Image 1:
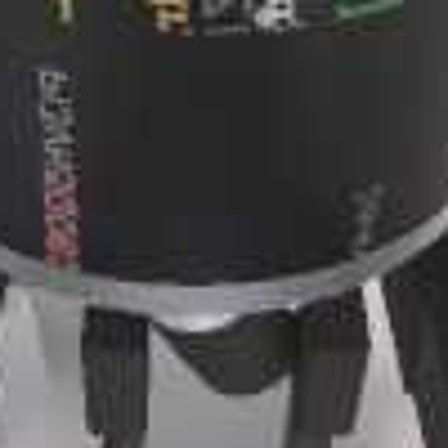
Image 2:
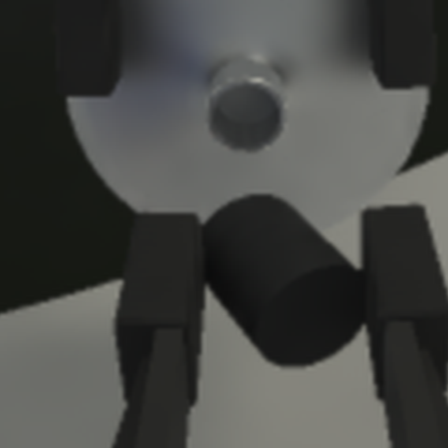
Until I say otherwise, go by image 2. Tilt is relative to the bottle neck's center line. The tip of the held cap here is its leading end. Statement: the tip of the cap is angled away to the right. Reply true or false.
false

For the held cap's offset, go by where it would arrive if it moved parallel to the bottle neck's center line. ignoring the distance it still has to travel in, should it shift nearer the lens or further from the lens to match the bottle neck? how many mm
nearer the lens, 15.8 mm

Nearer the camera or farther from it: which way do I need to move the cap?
Nearer the camera.

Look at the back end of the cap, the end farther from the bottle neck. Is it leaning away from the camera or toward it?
Away

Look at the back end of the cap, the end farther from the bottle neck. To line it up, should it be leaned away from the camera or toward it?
Toward it
